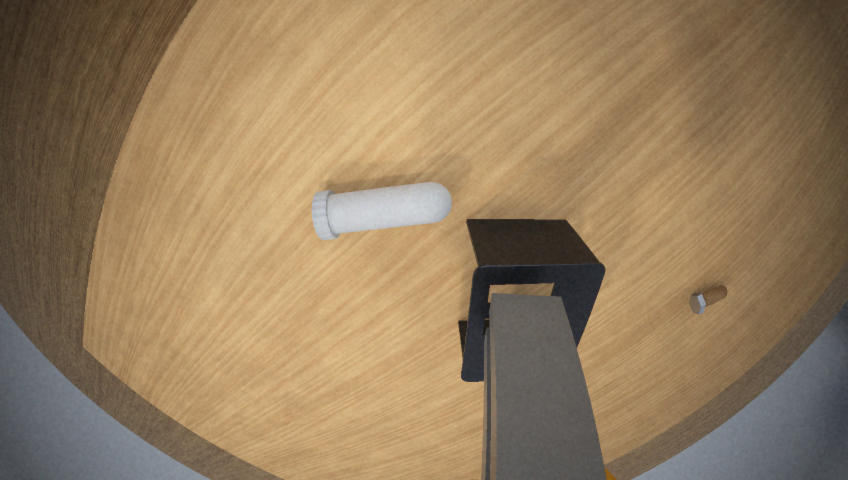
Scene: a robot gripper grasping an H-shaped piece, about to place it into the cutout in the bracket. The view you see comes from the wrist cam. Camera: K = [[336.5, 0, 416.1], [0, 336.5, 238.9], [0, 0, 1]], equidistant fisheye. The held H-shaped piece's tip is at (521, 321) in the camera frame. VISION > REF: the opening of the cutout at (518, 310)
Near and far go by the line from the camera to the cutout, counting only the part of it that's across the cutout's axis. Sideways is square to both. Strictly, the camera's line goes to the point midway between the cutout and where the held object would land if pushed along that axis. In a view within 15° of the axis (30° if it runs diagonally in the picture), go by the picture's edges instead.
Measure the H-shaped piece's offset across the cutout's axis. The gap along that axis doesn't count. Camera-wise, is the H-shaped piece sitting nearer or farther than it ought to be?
nearer
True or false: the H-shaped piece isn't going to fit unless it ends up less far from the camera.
False
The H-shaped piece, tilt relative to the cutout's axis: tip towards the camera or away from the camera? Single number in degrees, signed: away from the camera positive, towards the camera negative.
4
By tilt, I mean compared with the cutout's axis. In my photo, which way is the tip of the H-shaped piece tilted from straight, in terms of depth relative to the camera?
Away from the camera
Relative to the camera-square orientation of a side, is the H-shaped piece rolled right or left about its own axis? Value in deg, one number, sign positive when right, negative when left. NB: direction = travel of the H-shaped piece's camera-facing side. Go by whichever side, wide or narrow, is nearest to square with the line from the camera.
17
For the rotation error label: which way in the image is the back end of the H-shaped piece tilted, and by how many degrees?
Left, 7°
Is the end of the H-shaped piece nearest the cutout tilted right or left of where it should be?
right
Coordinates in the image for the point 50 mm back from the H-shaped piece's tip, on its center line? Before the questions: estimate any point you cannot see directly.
(529, 391)
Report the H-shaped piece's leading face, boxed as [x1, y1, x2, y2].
[484, 293, 559, 345]
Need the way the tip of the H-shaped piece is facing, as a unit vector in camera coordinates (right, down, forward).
[0.15, -0.47, 0.87]
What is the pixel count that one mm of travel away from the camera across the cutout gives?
1.2
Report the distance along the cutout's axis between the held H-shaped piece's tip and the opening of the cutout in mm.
12 mm
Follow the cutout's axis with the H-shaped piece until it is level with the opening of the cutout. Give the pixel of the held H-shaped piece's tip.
(516, 307)
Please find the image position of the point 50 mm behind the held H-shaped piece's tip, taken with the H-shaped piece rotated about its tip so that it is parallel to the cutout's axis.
(543, 392)
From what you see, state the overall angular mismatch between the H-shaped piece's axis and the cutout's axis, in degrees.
8 degrees
